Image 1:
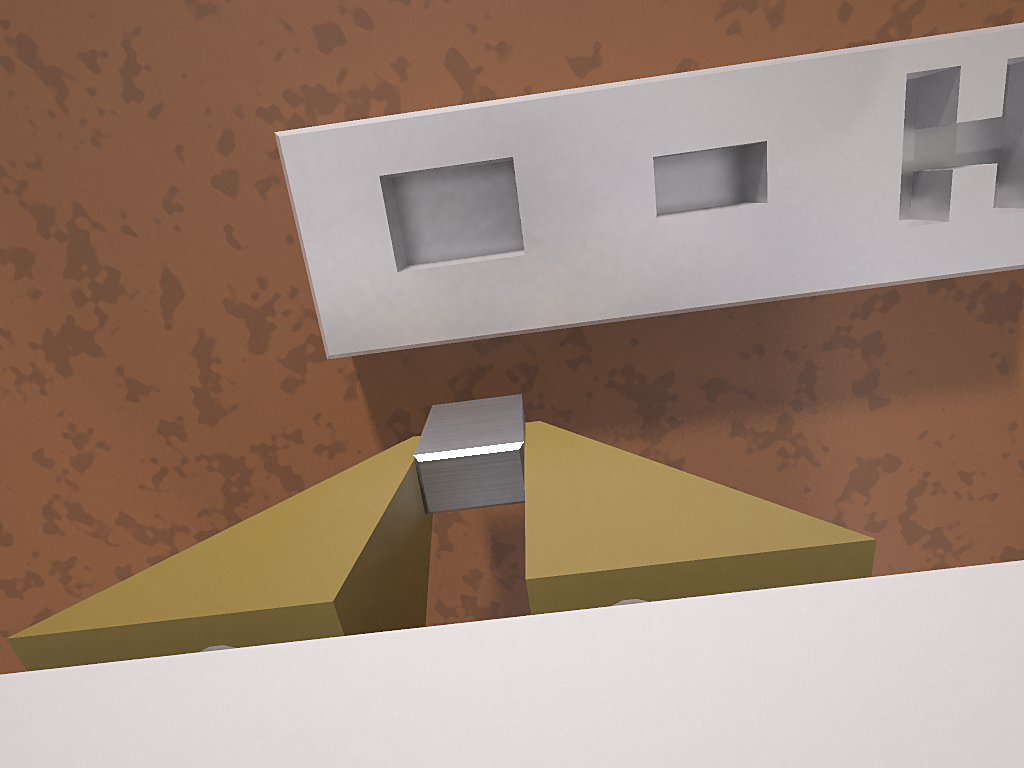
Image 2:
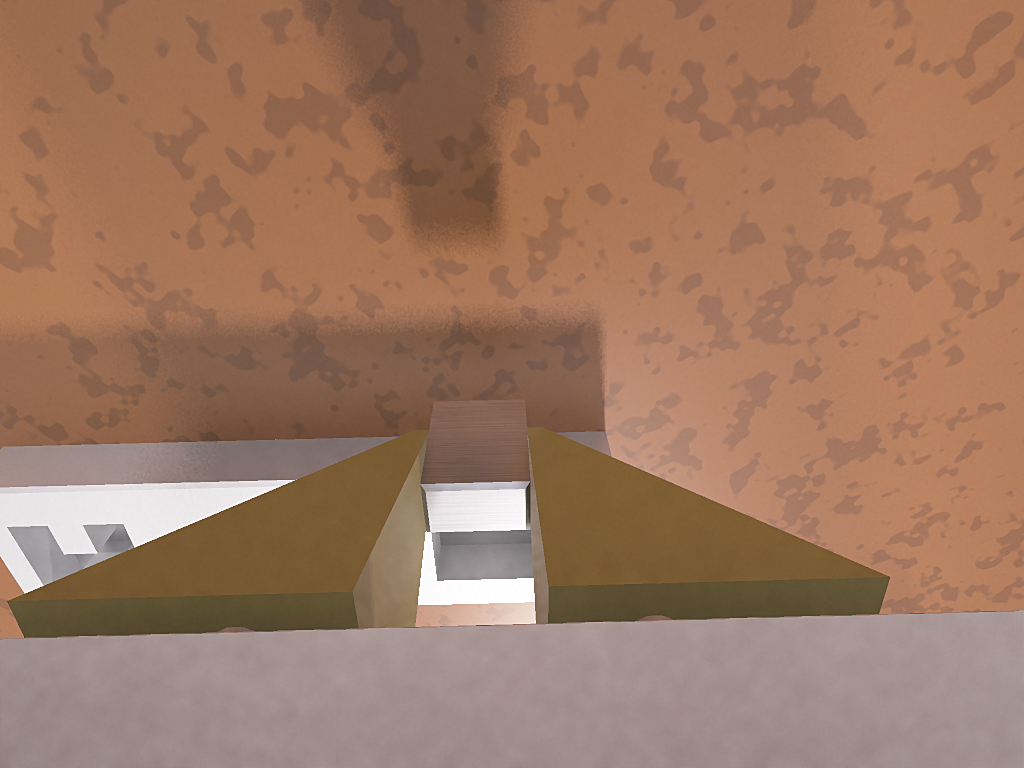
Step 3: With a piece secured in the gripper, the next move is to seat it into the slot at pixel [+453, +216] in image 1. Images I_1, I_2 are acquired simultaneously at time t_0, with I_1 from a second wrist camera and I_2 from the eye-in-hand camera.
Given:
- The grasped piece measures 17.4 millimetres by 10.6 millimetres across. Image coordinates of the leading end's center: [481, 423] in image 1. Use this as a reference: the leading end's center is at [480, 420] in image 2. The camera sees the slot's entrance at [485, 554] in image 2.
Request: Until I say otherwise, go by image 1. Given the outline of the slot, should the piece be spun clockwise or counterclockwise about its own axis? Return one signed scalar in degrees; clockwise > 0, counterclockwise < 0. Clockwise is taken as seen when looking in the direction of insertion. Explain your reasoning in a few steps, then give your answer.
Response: Across its leading end, its midline runs from [441, 428] to [520, 418]
Matched to the slot, that would run from [441, 428] to [520, 418]
So it's rolled about 0°
=> 0

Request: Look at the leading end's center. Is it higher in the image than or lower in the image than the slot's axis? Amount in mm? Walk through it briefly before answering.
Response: Leading end at [481, 423], slot at [453, 216]
Gap along the axis ≈ 1.8 mm
Pushed straight in, it lands at [481, 420]
Its miss has a component of 203.6 px down in the image
Scale that way ≈ 5.19 px/mm
Offset = 203.6 / 5.19 = 39.2 mm
=> lower, 39.2 mm
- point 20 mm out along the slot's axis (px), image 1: [441, 220]
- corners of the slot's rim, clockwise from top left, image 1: [379, 175], [513, 156], [525, 255], [397, 272]
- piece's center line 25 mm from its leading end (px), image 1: [473, 480]
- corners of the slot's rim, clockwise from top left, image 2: [430, 529], [536, 526], [536, 578], [437, 580]
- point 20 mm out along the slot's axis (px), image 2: [483, 629]
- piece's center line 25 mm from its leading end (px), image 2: [476, 510]
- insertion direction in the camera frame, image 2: [-0.02, -0.53, 0.85]
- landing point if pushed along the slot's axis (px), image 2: [481, 415]
